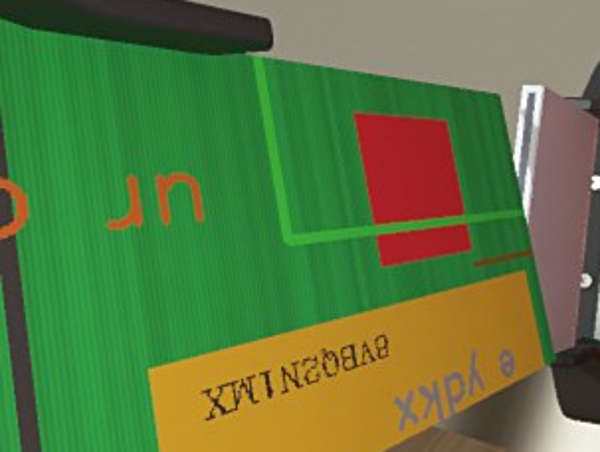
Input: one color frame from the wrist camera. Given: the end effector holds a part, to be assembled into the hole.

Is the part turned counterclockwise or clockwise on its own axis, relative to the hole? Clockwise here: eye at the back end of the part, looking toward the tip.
Counterclockwise
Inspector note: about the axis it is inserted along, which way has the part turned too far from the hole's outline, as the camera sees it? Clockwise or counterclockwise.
counterclockwise
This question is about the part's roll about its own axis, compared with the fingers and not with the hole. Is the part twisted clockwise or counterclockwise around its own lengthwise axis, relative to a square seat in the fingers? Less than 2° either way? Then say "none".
Counterclockwise
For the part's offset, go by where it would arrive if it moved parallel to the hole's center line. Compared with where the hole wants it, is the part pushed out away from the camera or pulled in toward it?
Pulled in
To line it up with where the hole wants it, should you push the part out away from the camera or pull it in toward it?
Push out
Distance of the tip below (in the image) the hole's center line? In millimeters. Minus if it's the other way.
0.1
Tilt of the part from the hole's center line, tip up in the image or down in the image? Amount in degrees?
Up, 8.0°
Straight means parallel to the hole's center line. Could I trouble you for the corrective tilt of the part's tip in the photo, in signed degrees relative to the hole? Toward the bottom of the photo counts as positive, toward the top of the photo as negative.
+8.0°
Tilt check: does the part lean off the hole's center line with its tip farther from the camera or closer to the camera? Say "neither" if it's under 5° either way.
Closer
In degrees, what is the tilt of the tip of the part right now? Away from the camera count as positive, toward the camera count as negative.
-8.2°
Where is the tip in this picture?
(526, 224)
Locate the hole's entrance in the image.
(516, 223)
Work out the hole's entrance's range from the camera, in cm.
14.2 cm
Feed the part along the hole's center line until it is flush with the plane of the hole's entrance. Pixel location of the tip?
(532, 225)
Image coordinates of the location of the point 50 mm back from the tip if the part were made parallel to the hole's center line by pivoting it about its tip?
(366, 207)
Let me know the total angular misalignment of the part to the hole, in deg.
11.4°
